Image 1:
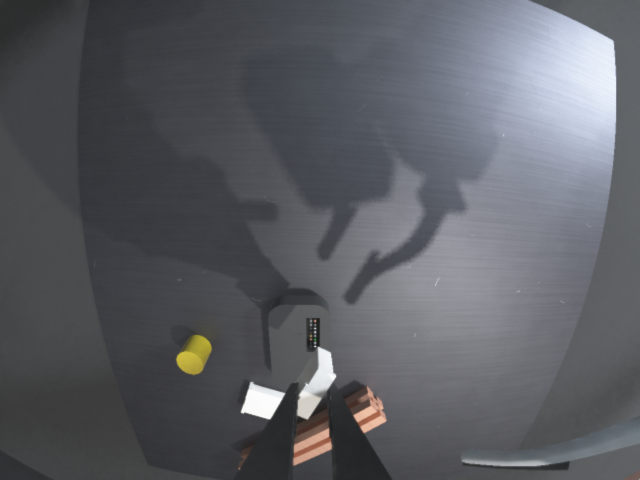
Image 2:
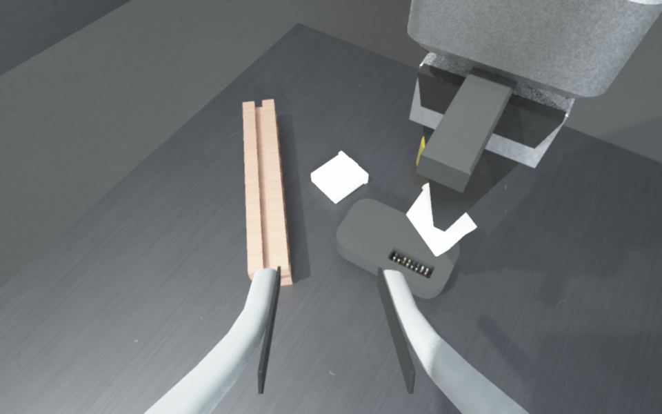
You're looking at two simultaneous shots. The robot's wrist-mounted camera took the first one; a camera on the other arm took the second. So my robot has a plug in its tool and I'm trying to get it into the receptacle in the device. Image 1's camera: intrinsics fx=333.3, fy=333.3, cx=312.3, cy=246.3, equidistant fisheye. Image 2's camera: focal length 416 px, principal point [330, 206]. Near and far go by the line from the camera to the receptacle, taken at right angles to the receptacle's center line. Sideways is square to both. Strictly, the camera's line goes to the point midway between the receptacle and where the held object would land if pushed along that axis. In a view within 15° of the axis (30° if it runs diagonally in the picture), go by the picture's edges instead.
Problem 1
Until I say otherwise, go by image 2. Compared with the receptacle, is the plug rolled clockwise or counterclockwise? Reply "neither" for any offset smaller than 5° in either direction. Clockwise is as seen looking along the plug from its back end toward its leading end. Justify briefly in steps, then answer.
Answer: Across its leading end, its midline runs from [412, 210] to [442, 252]
Matched to the receptacle, that would run from [404, 218] to [449, 244]
So it's rolled about 28° clockwise
Answer: clockwise
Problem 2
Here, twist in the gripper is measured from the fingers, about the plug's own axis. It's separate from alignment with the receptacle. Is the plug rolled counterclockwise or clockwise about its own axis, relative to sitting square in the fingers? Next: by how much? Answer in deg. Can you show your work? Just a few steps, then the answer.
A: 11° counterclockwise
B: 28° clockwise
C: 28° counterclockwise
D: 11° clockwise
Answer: Across its leading end, its midline runs from [412, 210] to [442, 252]
Square in the fingers, that would run from [404, 218] to [449, 244]
So it's rolled about 28° clockwise
Answer: B
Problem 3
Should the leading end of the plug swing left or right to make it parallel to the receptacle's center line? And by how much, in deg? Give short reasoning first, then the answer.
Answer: Leading end at [427, 231]
10 mm back along its center line: [435, 222]
If it were straight, that would be at [431, 219]
The difference has a component of 4.6 px right
At about 2.42 px/mm, that's 4.6 / 2.42 = 1.9 mm
Its back end leans asin(1.9 / 10) = 11° that way, so its leading end points left
Answer: right, 11°
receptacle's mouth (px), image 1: [313, 335]
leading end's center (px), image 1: [312, 368]
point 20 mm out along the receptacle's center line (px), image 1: [313, 355]
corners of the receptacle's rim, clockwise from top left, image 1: [306, 317], [320, 317], [319, 352], [306, 352]
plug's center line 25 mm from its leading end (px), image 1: [312, 394]
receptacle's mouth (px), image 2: [411, 262]
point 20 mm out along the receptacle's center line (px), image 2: [417, 244]
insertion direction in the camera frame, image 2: [0.02, 0.54, 0.84]
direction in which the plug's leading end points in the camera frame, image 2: [-0.15, 0.45, 0.88]
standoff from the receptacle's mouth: 34.1 mm
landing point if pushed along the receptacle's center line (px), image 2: [415, 263]
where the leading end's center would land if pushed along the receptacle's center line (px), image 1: [312, 332]
